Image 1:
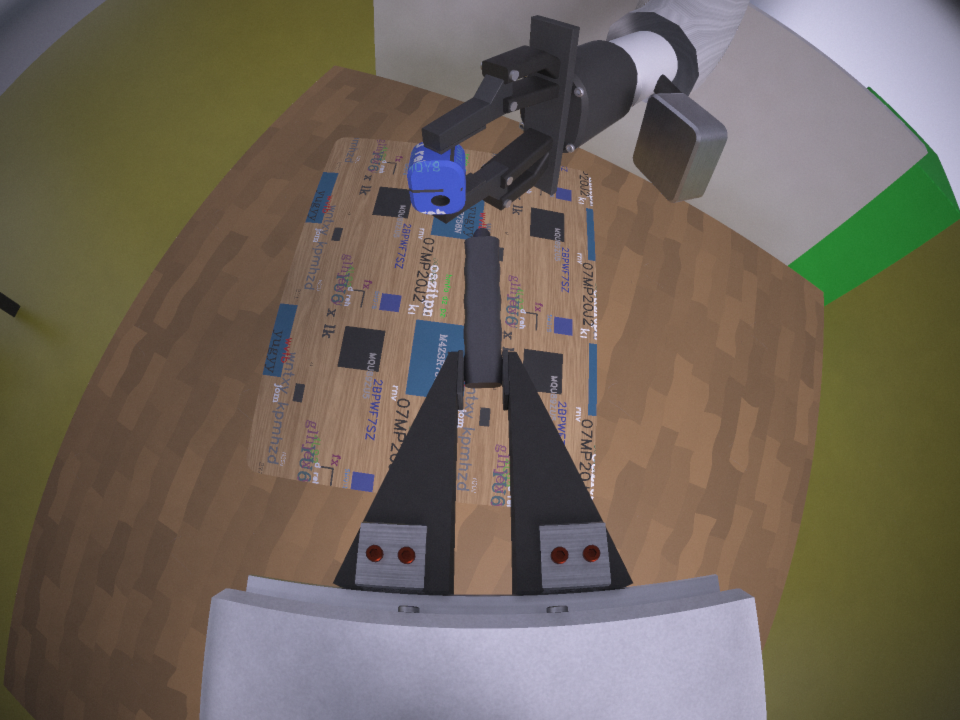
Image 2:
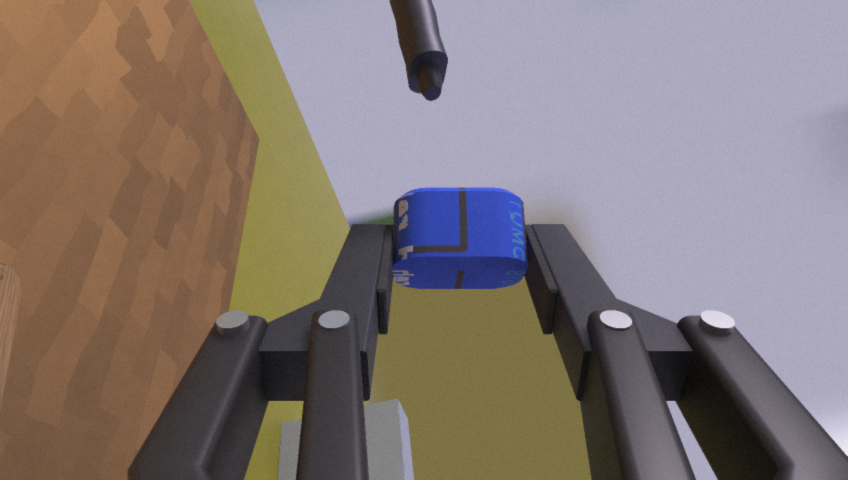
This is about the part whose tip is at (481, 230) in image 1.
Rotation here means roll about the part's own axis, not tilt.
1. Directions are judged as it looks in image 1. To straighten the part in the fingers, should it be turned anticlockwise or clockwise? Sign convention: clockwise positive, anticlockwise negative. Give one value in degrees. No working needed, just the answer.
6
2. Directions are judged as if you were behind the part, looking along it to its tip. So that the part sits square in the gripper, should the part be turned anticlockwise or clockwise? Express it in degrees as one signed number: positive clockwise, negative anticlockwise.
6
